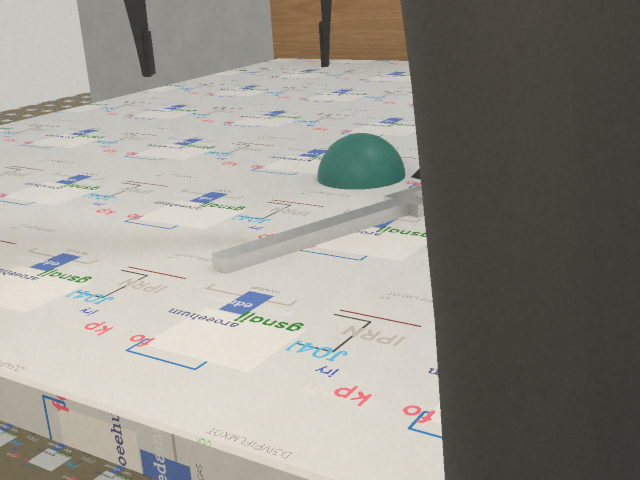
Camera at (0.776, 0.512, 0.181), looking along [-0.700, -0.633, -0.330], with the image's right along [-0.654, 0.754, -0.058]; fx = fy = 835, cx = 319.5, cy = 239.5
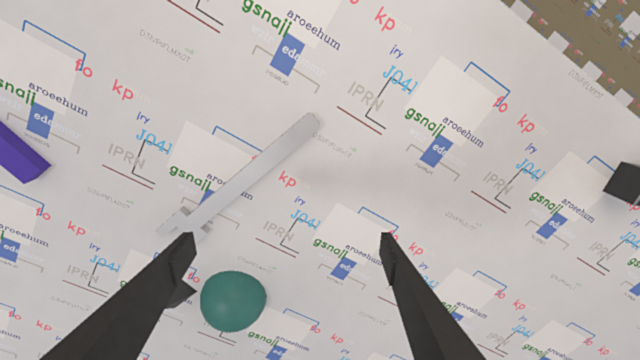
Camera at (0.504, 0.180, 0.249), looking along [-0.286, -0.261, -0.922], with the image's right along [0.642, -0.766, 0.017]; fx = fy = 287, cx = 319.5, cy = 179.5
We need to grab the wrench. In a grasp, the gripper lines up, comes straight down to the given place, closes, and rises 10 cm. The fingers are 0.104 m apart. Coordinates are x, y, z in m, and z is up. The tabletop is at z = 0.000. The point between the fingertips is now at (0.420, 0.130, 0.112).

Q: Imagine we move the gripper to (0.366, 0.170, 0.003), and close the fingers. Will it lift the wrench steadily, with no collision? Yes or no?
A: Yes

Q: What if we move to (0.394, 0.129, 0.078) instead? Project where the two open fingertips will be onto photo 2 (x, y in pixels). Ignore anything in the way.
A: (196, 239) and (345, 239)

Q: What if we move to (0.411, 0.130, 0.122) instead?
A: (180, 263) and (372, 263)
